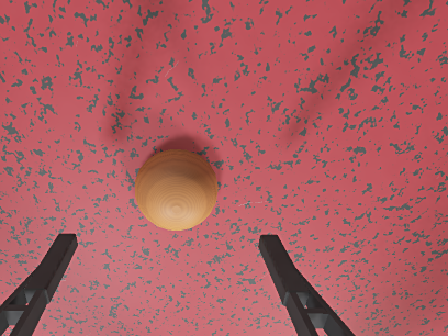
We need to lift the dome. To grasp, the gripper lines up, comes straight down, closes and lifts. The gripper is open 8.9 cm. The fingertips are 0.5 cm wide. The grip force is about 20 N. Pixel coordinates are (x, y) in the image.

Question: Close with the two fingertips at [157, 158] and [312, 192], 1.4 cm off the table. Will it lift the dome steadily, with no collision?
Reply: No
